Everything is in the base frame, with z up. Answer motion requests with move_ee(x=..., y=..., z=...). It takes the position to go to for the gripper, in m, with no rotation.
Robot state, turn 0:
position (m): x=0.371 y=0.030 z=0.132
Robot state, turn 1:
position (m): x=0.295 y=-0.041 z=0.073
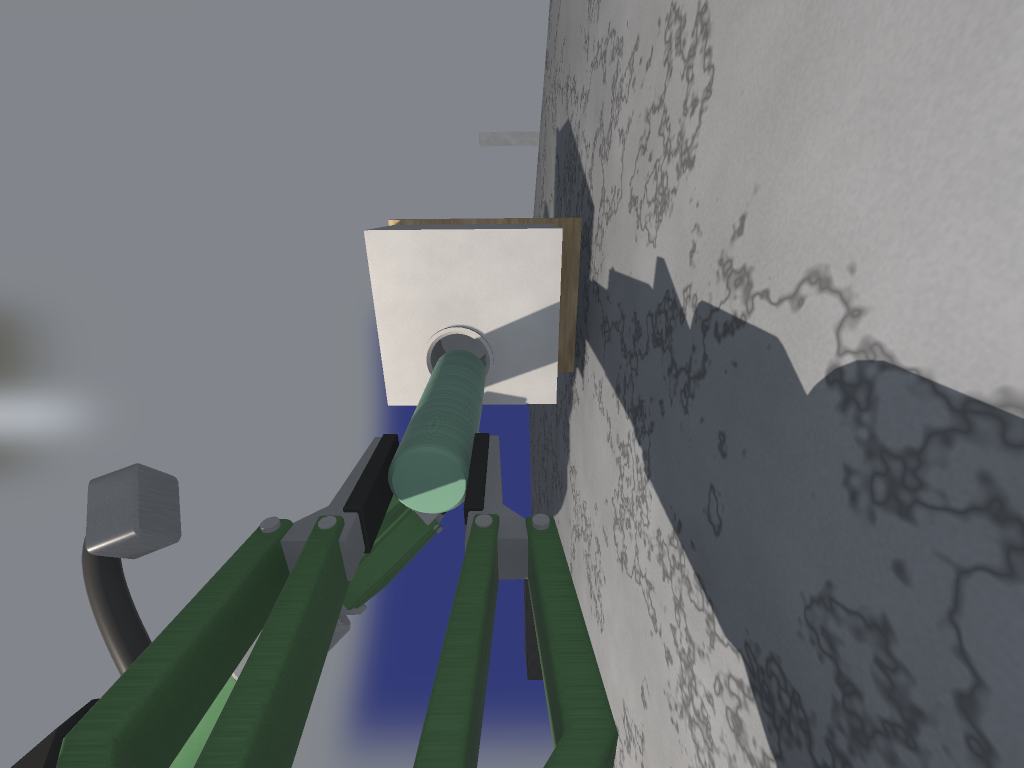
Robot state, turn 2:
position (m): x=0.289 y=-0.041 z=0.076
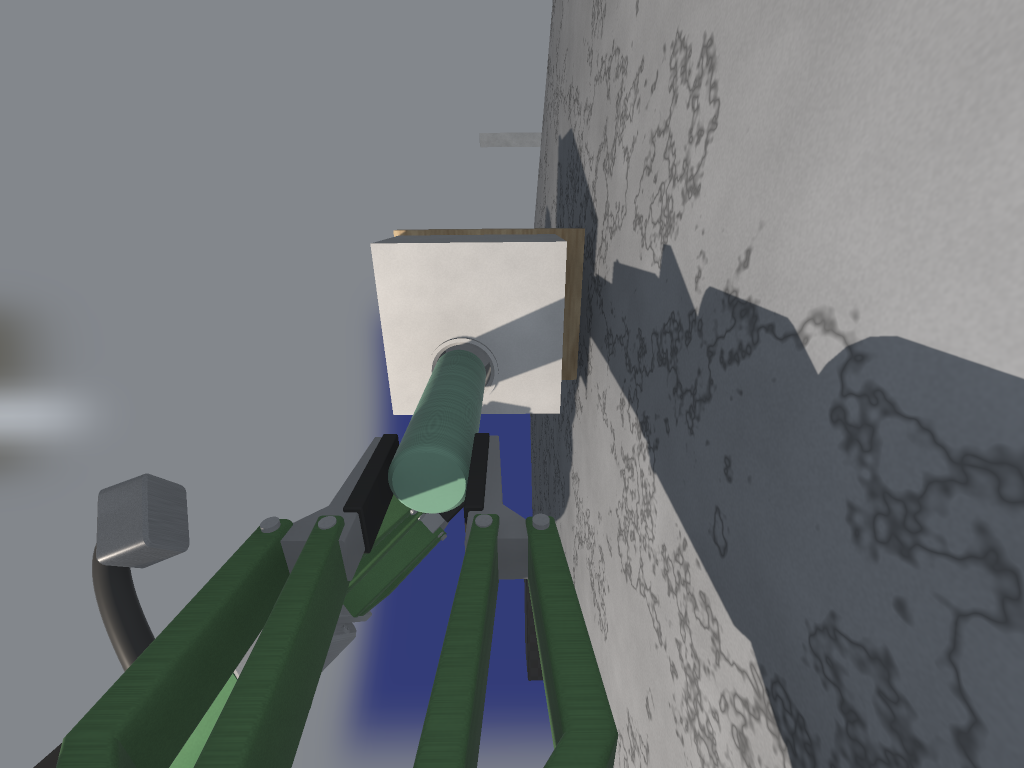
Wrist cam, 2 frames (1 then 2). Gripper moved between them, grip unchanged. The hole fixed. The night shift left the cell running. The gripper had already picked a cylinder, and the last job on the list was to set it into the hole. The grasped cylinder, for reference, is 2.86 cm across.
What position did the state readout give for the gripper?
x=0.289 y=-0.041 z=0.076
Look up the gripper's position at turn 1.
x=0.295 y=-0.041 z=0.073
